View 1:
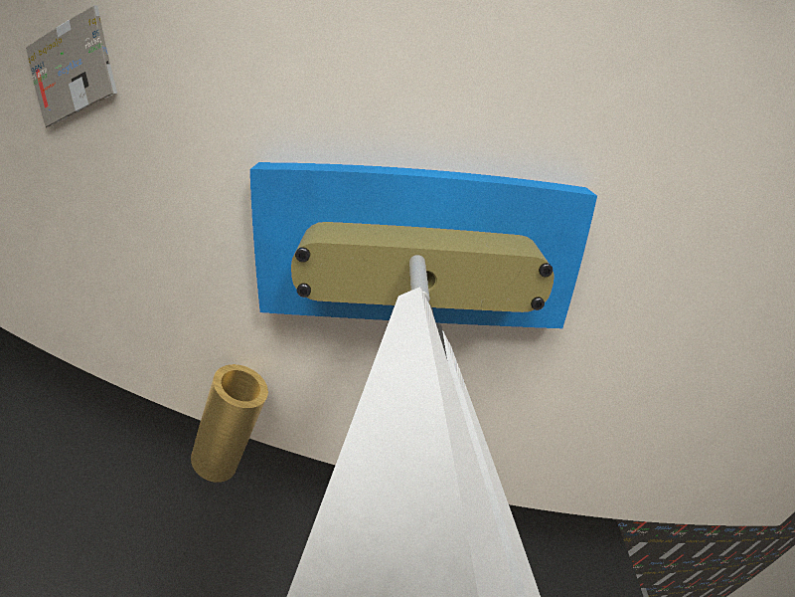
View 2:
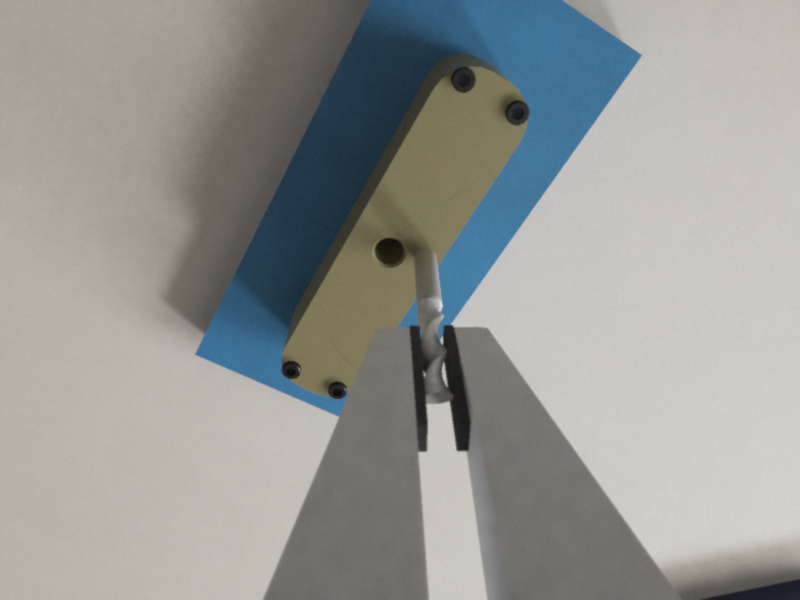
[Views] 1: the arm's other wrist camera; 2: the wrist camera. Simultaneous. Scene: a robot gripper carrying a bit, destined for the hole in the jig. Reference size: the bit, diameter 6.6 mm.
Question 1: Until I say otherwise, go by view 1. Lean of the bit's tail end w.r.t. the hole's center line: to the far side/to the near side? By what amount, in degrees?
Far side, 0.9 deg

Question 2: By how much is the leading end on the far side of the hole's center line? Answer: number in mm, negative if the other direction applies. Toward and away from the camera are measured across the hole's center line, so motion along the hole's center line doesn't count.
-10.6

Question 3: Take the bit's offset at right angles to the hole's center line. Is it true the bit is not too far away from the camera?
Yes
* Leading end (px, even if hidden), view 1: x=417, y=261
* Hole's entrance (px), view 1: x=425, y=281
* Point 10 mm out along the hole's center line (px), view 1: x=426, y=292
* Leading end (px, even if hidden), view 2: x=425, y=257
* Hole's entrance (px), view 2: x=389, y=252
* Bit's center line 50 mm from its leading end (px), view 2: x=433, y=346
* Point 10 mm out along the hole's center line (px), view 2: x=389, y=266
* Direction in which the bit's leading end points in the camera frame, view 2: [0.00, -0.47, 0.88]
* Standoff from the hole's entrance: 1.4 mm
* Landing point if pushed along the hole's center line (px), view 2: x=424, y=255
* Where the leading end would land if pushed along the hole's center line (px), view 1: x=417, y=260

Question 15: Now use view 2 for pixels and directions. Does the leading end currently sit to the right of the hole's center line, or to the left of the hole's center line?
Right
